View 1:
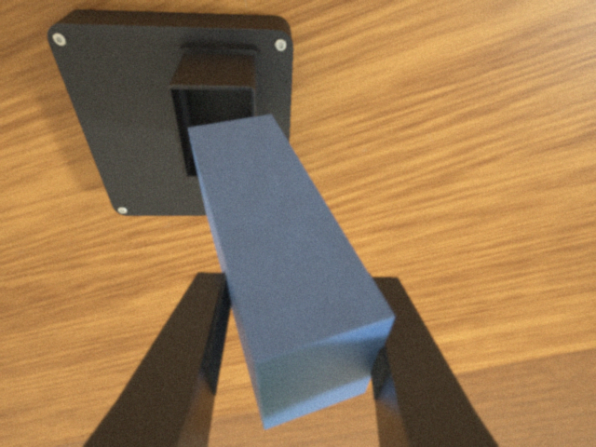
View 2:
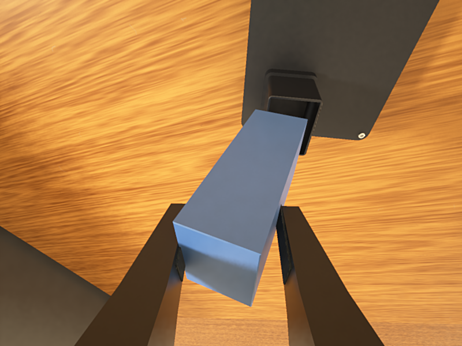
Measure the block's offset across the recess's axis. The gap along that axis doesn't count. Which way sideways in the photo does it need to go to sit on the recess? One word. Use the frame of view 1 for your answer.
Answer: left

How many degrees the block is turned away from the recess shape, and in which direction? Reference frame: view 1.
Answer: 2° counterclockwise

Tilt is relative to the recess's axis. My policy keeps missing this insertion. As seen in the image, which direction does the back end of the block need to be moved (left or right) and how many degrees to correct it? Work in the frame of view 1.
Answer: Left, 16 degrees

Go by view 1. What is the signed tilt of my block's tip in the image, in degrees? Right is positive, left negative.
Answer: -16°
